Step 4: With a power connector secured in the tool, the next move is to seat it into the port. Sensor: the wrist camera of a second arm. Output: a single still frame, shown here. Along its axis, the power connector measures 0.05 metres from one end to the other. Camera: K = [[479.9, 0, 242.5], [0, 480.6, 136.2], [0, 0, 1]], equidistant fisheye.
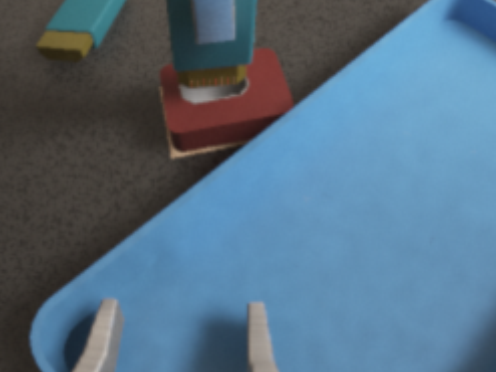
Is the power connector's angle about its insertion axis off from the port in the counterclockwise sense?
No.
